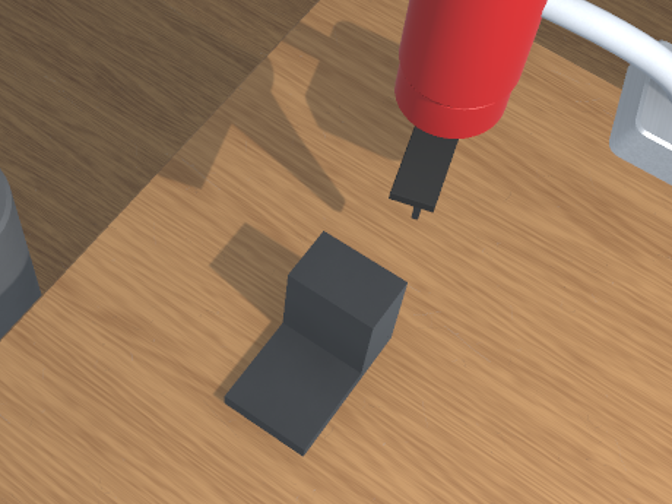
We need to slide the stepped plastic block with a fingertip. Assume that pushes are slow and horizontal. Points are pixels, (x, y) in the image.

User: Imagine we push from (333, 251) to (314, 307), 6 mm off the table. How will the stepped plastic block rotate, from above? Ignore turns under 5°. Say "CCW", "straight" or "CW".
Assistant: CCW
